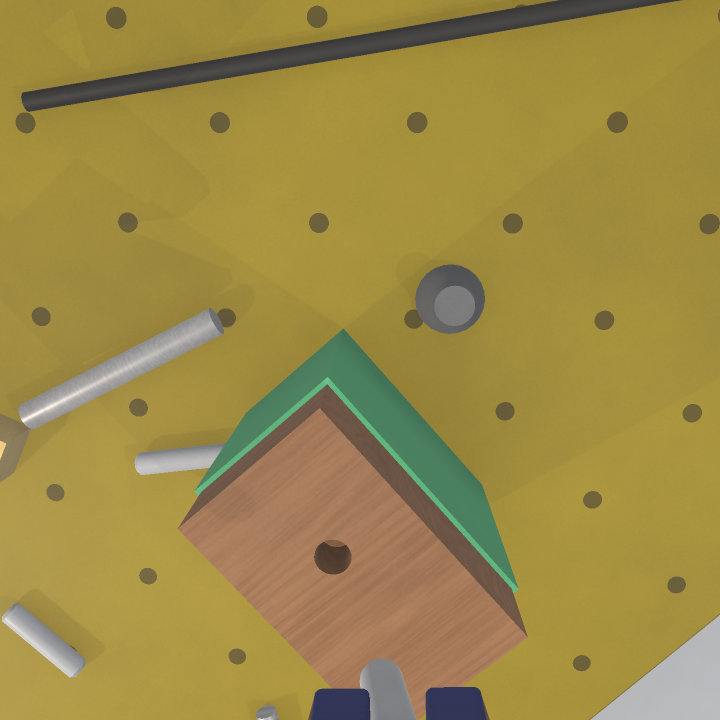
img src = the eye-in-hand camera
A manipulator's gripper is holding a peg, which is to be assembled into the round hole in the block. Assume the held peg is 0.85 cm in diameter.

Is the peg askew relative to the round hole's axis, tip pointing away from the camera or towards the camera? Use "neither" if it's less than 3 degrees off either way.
away
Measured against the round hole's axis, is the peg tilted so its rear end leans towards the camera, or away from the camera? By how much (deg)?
14 degrees towards
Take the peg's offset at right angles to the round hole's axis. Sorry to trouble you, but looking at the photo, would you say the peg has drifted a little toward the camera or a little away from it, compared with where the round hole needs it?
away
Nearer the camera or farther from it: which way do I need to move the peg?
Nearer the camera.
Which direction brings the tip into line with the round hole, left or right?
left
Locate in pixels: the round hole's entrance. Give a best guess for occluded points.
[332, 557]
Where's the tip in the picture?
[380, 678]
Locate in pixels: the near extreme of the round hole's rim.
[334, 539]
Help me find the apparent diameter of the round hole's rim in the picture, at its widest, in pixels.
37
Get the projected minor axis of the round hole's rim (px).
35
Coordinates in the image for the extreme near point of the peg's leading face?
[381, 662]
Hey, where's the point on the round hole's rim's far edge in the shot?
[331, 574]
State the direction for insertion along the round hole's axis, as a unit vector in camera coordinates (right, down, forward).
[0.03, -0.20, 0.98]
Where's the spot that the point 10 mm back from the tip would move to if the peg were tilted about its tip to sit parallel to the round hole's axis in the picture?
[380, 710]
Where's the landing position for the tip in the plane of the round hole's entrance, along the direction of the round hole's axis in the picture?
[381, 588]
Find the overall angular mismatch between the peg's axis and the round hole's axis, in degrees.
14
